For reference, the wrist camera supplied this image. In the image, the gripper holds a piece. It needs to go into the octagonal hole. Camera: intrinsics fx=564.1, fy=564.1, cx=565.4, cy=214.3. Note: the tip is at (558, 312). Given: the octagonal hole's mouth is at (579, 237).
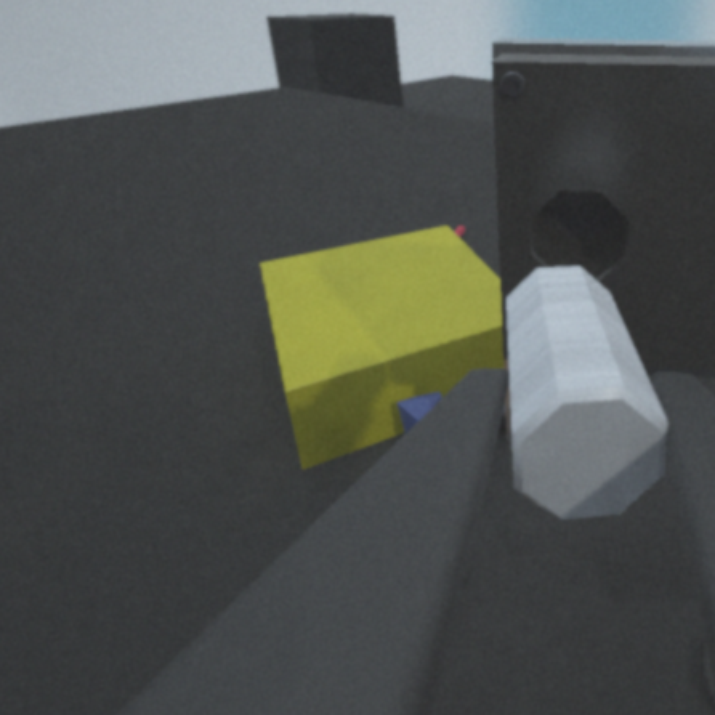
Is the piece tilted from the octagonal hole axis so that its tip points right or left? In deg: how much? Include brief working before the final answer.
Tip at (558, 312)
30 mm back along its center line: (576, 392)
If it were straight, that would be at (545, 405)
The difference has a component of 29.2 px right
At about 5.83 px/mm, that's 29.2 / 5.83 = 5.0 mm
Its rear end leans asin(5.0 / 30) = 10° that way, so its tip points left
=> left, 10 deg

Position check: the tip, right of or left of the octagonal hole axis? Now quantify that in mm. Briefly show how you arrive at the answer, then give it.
Tip at (558, 312), octagonal hole at (579, 237)
Gap along the axis ≈ 36.3 mm
Pushed straight in, it lands at (567, 242)
Its miss has a component of 11.2 px left
Scale that way ≈ 3.57 px/mm
Offset = 11.2 / 3.57 = 3.1 mm
=> left, 3.1 mm

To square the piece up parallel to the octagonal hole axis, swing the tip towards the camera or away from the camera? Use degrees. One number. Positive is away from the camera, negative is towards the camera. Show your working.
Tip at (558, 312)
30 mm back along its center line: (576, 392)
If it were straight, that would be at (545, 405)
The difference has a component of 13.9 px towards the camera
At about 4.67 px/mm, that's 13.9 / 4.67 = 3.0 mm
Its rear end leans asin(3.0 / 30) = 6° that way, so its tip points away from the camera
=> -6

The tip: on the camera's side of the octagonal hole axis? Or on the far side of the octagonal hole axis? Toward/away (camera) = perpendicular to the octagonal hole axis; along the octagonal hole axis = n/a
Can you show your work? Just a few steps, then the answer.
Tip at (558, 312), octagonal hole at (579, 237)
Gap along the axis ≈ 36.3 mm
Pushed straight in, it lands at (567, 242)
Its miss has a component of 6.6 px away from the camera
Scale that way ≈ 3.24 px/mm
Offset = 6.6 / 3.24 = 2.0 mm
=> far side

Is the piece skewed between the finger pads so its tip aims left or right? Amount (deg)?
left, 9 deg

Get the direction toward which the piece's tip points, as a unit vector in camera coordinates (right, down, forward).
[-0.12, -0.30, 0.95]

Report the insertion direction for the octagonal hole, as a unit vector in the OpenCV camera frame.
[0.06, -0.38, 0.92]

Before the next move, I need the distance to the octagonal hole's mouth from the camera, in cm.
15.8 cm
